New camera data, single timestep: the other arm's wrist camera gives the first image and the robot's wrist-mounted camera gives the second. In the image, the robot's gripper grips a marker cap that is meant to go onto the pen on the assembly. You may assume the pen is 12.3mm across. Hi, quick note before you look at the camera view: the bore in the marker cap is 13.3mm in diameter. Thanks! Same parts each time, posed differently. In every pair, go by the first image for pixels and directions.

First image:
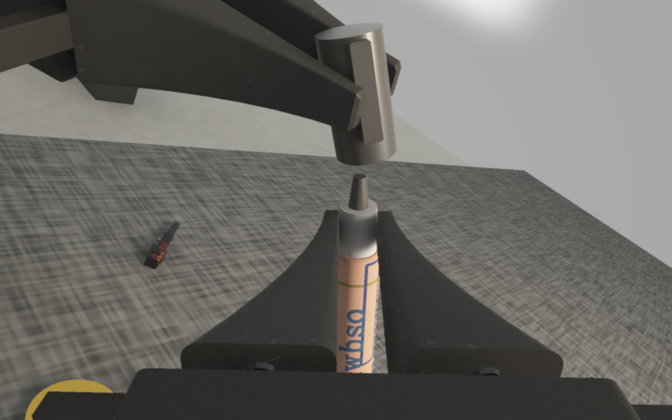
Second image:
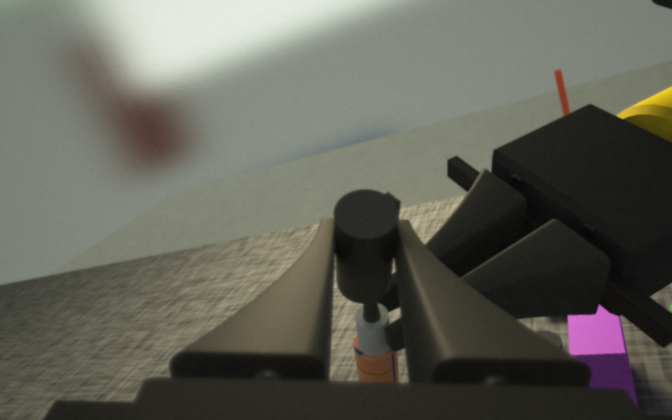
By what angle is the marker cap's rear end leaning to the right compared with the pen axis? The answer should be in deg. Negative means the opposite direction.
-11
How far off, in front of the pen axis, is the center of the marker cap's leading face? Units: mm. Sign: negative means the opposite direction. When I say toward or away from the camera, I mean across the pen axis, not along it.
-0.8
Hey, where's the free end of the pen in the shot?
[359, 176]

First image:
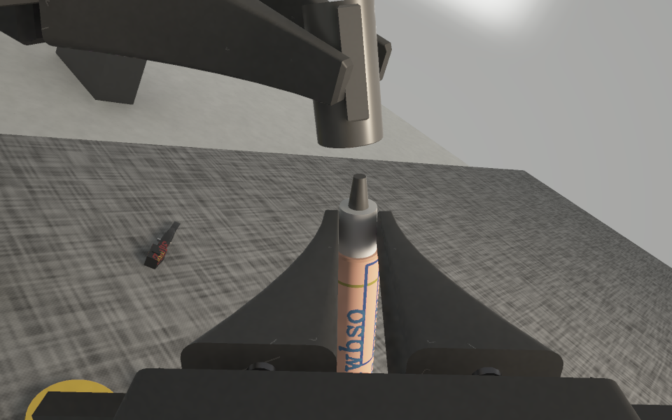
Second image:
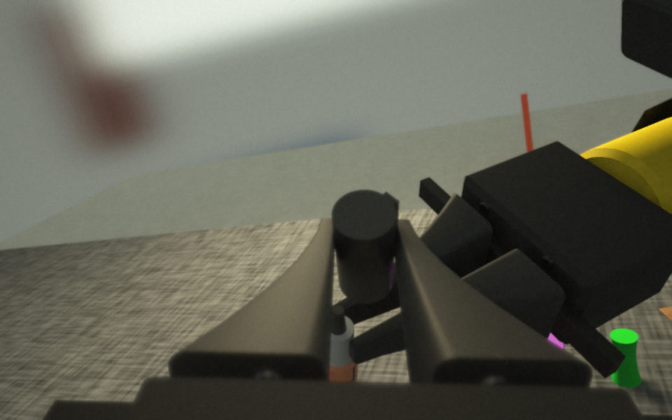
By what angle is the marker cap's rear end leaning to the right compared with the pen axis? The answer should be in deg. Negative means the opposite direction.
-7
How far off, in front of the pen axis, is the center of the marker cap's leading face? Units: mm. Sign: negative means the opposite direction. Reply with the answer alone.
8.1
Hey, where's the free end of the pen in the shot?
[359, 176]

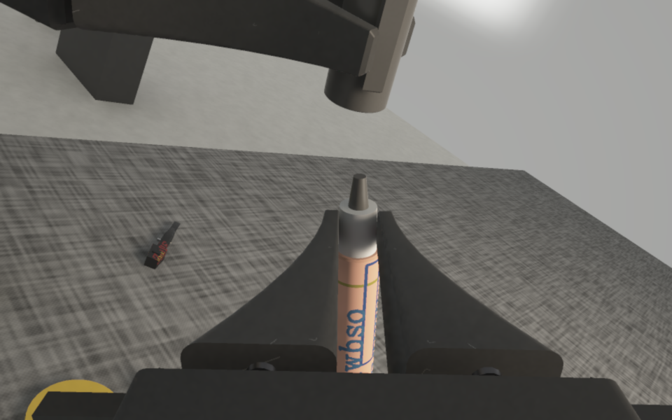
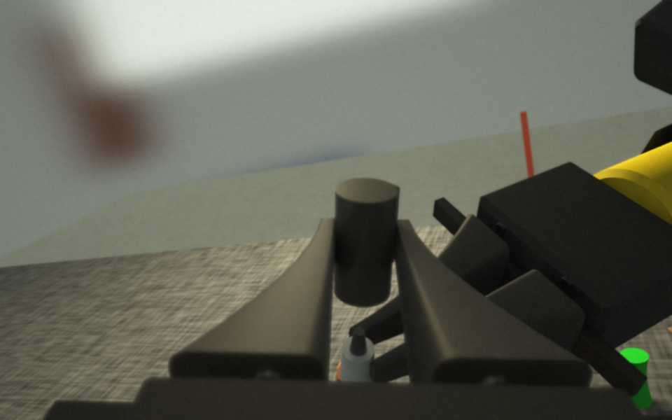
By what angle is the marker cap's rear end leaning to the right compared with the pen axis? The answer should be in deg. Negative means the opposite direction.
12
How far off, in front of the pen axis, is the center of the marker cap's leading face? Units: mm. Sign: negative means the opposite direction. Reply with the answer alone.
-1.0
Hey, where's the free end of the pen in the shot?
[359, 176]

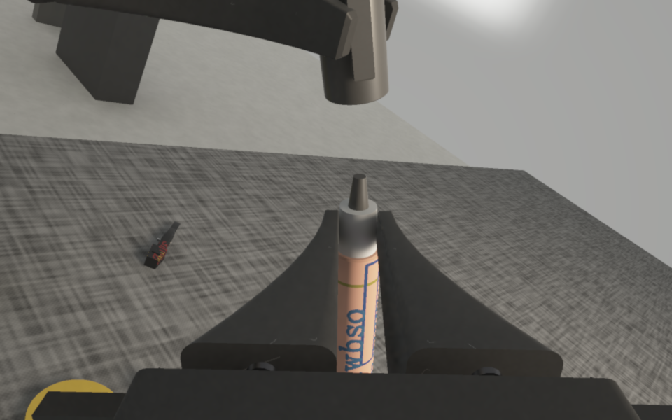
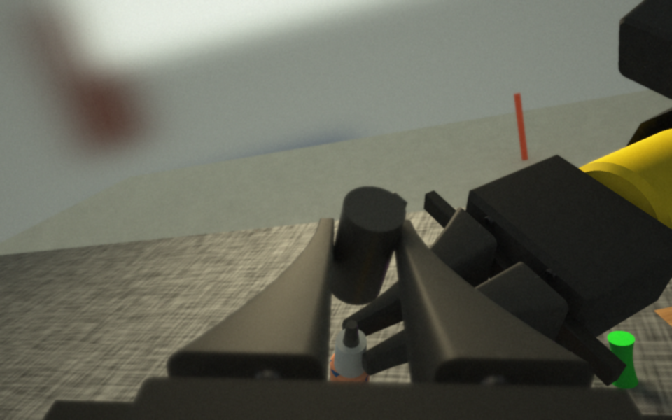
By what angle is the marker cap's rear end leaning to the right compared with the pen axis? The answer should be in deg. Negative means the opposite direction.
-7
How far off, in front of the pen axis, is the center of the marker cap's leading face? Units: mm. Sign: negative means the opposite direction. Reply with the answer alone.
-0.8
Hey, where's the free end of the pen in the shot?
[359, 176]
